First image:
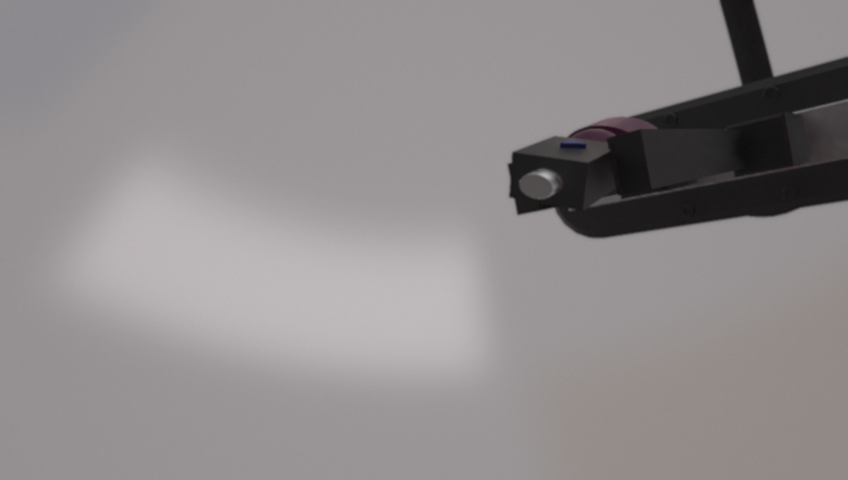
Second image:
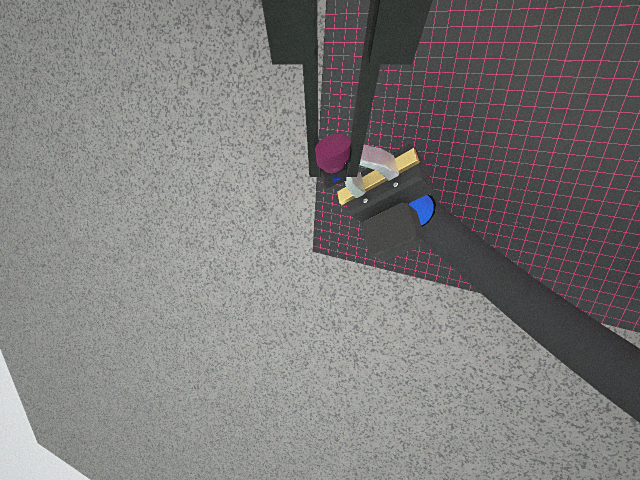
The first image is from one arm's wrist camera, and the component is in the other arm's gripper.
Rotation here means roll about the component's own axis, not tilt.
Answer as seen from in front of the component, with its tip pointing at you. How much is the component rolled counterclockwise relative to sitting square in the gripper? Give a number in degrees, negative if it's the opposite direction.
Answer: -21

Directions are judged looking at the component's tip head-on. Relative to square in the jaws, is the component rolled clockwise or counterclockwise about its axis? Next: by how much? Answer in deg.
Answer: 21° clockwise
